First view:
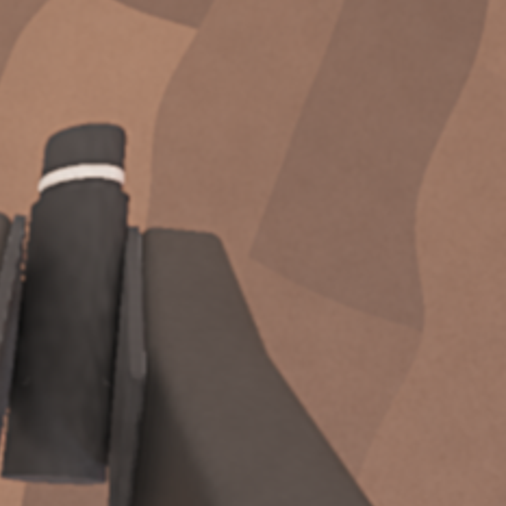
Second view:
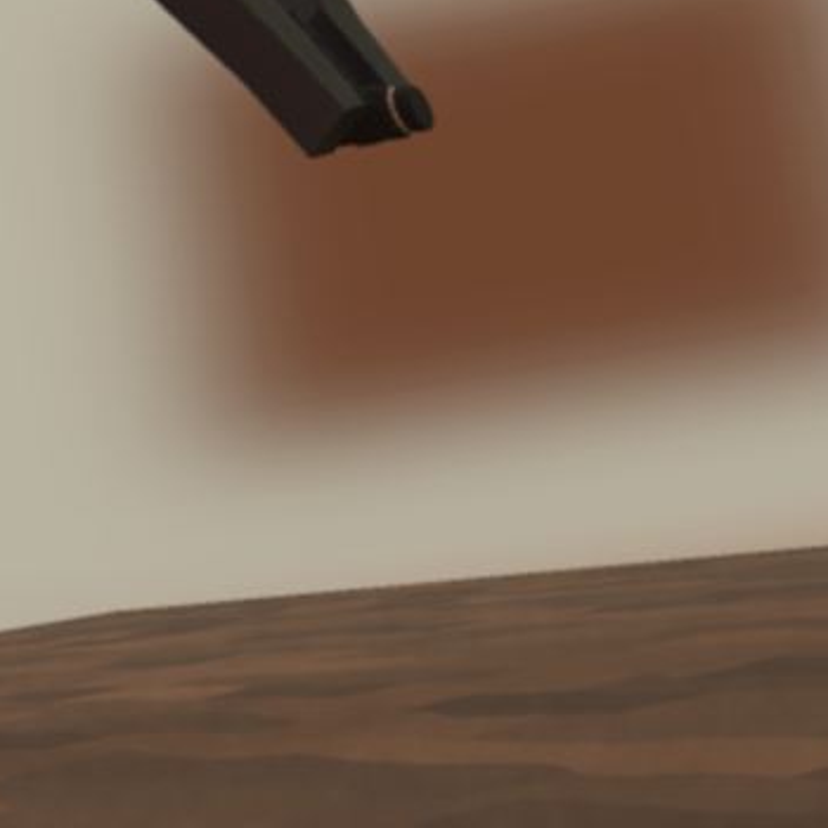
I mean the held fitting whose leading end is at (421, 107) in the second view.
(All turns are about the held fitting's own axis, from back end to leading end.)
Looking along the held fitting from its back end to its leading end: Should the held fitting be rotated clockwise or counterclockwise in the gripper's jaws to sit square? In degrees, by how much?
Counterclockwise, 32 deg
